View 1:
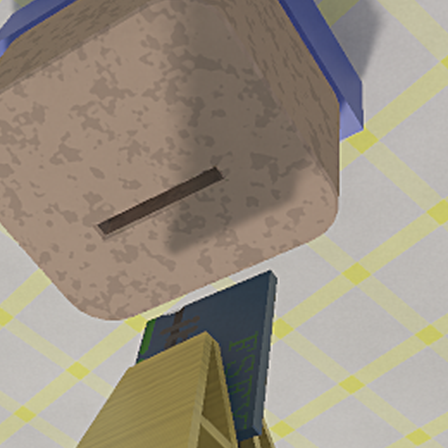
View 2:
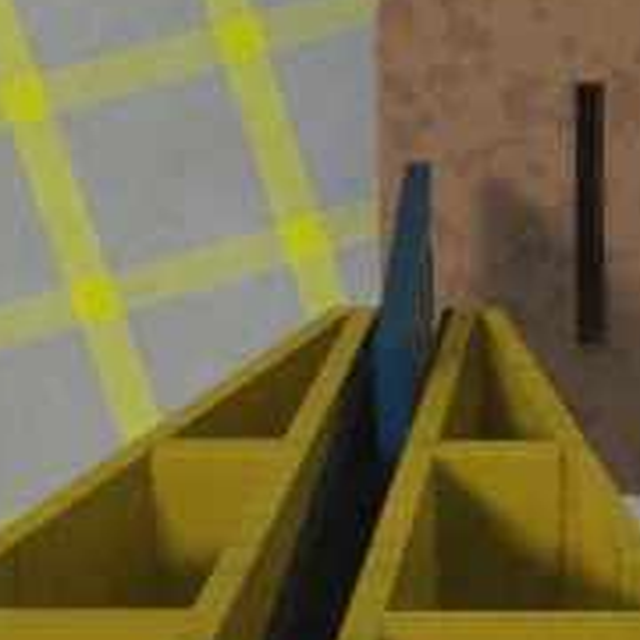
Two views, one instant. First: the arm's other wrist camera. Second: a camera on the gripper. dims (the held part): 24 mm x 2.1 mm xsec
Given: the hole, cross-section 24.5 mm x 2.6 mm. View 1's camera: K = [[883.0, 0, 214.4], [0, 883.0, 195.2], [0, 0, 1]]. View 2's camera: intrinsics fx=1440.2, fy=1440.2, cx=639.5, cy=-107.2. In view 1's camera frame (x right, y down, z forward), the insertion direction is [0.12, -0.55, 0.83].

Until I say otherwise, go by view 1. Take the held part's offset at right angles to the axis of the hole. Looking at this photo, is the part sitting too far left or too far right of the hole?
It's sitting too far right.
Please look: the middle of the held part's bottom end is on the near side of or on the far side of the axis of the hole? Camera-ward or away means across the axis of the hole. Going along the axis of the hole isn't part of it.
Far side
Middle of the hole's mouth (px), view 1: (158, 204)
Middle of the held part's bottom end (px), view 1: (210, 299)
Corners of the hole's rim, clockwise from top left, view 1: (95, 226), (215, 168), (223, 180), (104, 237)
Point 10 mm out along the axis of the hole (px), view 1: (146, 239)
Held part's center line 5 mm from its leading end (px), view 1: (206, 320)
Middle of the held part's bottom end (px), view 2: (421, 303)
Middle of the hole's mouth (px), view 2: (591, 218)
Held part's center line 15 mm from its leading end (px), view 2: (411, 393)
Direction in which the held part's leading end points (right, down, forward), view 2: [-0.10, -0.15, 0.98]
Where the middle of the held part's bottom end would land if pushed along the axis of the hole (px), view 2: (426, 252)
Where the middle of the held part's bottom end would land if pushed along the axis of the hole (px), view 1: (218, 260)
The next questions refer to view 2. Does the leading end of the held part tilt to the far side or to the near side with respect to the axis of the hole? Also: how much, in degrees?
0 degrees
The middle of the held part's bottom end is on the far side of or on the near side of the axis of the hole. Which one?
Far side
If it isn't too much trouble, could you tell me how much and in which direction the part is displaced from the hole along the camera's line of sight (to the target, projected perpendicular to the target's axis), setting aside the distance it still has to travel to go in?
2.2 mm away from the camera
